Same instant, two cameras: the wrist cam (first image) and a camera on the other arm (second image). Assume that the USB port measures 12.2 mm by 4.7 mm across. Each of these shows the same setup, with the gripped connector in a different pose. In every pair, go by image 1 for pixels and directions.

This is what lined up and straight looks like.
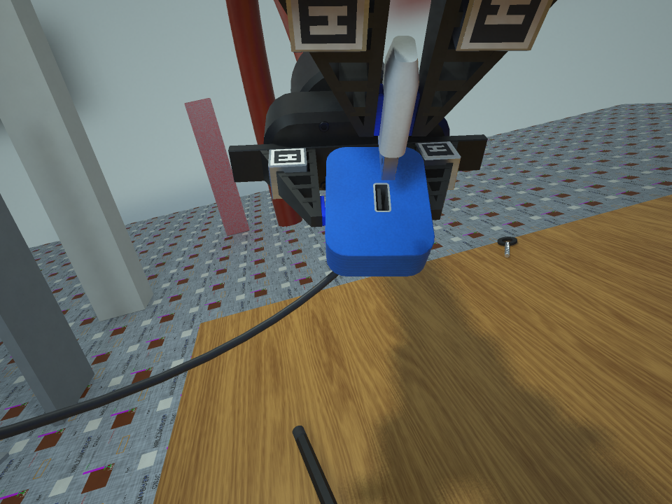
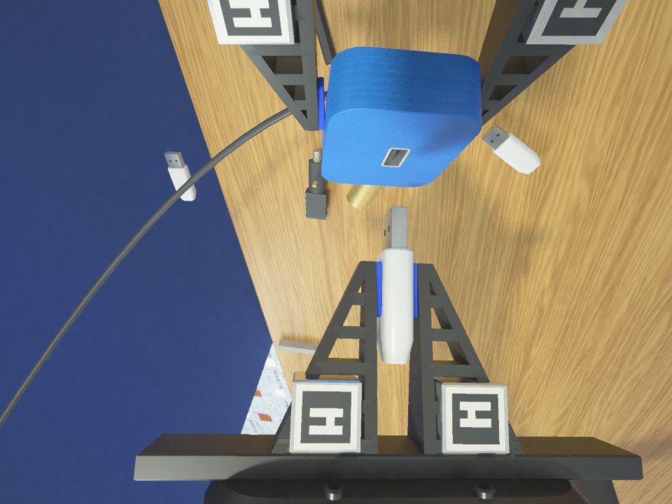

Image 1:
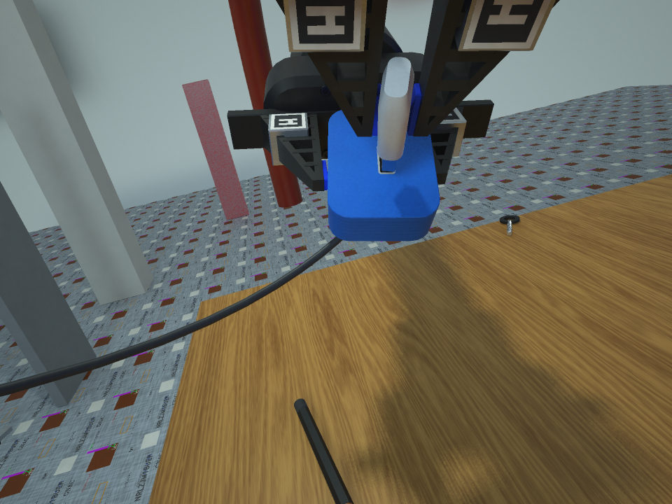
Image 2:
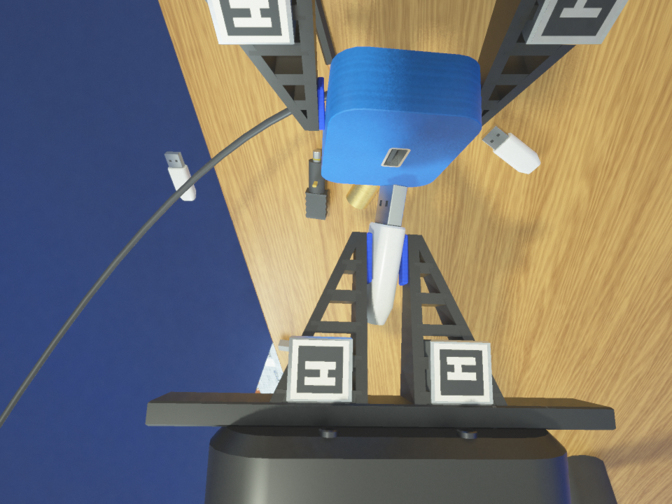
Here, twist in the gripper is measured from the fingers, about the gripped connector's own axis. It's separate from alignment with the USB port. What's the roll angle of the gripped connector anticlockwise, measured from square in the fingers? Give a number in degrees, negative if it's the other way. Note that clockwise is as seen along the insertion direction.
-9
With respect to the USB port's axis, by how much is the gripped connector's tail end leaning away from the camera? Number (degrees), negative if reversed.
-17
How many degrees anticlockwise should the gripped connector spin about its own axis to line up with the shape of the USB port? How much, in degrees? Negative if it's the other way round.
10
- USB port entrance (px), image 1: [385, 159]
